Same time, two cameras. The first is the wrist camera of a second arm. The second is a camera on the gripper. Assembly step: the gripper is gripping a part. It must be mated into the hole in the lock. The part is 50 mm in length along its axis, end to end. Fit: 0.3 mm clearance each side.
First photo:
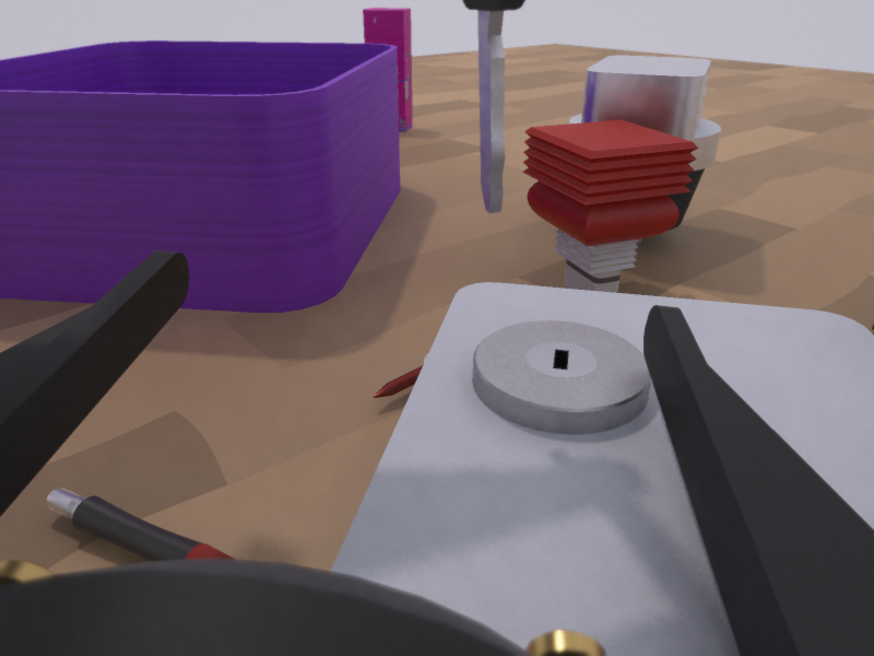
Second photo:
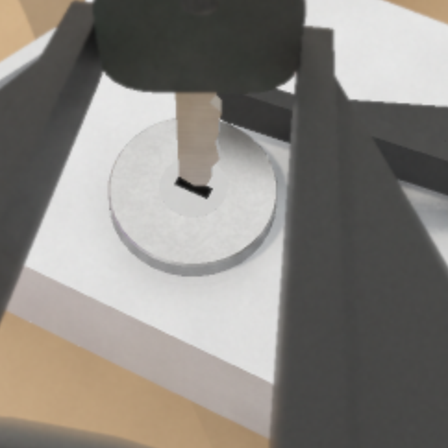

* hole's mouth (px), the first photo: (561, 359)
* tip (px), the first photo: (493, 210)
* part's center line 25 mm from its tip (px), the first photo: (491, 24)
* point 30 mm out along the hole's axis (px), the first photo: (578, 187)
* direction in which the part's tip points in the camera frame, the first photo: [0.05, 0.89, 0.46]
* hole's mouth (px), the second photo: (193, 186)
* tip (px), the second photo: (200, 179)
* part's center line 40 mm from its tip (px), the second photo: (199, 20)
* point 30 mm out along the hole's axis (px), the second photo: (196, 93)
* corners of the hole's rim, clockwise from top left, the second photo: (179, 174), (213, 188), (207, 199), (173, 184)
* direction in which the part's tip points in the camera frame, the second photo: [-0.03, 0.52, 0.85]
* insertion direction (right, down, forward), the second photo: [-0.05, 0.56, 0.83]
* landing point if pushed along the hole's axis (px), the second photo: (197, 257)
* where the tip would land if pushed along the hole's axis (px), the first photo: (486, 371)
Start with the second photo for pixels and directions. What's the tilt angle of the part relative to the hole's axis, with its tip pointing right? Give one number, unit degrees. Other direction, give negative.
1
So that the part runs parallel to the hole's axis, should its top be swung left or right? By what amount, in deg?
right, 1°
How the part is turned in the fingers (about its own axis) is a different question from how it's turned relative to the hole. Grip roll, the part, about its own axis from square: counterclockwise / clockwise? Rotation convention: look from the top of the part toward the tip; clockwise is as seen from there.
counterclockwise
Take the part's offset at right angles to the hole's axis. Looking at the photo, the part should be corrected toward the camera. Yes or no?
No
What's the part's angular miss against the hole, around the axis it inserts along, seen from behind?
25 degrees counterclockwise
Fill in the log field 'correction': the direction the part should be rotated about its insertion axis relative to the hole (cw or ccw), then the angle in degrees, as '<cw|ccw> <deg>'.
cw 25
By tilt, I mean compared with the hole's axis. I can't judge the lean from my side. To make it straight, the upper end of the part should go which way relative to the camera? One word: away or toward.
away
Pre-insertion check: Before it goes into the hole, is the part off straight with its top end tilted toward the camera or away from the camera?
Its top end is tilted 3° toward the camera.
